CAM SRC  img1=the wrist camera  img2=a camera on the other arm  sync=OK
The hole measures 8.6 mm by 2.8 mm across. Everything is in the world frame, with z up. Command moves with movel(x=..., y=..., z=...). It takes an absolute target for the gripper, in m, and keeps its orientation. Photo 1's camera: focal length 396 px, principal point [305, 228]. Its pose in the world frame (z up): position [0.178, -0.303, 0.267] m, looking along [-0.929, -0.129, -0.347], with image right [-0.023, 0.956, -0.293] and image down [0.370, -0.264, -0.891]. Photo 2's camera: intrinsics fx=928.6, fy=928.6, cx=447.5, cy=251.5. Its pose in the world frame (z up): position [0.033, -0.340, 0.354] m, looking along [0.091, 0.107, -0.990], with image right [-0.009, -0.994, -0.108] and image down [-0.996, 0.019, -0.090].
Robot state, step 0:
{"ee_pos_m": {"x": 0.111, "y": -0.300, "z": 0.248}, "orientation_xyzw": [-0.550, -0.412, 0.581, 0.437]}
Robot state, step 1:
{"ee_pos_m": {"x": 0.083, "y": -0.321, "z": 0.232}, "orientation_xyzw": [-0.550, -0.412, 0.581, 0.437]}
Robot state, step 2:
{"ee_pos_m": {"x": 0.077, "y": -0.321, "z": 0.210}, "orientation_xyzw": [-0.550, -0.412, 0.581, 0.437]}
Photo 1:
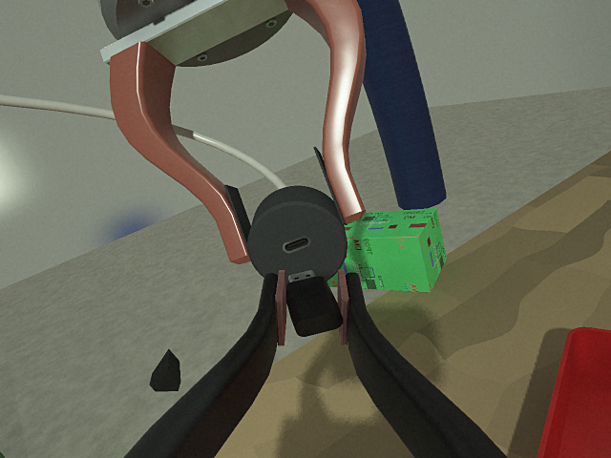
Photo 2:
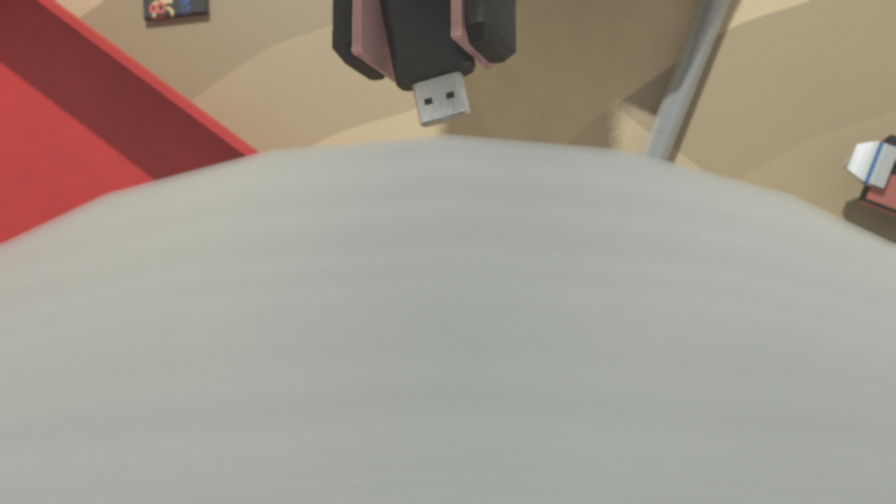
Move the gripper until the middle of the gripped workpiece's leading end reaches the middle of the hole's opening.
movel(x=0.064, y=-0.321, z=0.215)
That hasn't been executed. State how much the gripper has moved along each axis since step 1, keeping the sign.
{"x": -0.006, "y": 0.000, "z": -0.022}
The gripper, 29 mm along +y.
movel(x=0.077, y=-0.292, z=0.210)
